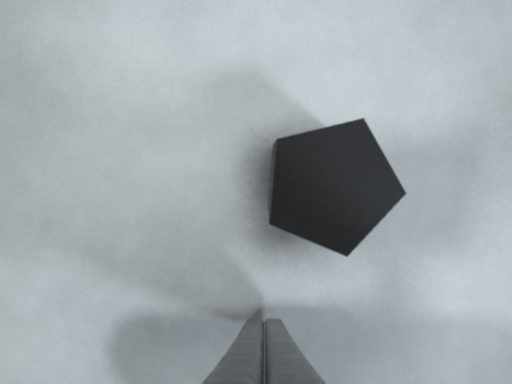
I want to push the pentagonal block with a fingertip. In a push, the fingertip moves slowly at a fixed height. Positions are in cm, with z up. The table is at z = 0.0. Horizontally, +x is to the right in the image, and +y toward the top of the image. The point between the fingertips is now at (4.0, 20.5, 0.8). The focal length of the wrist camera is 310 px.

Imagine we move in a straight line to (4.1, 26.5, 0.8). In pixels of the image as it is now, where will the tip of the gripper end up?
(268, 166)

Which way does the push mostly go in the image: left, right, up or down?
up

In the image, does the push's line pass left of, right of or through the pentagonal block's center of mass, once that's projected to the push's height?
Left of it

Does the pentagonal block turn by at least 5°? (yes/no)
yes
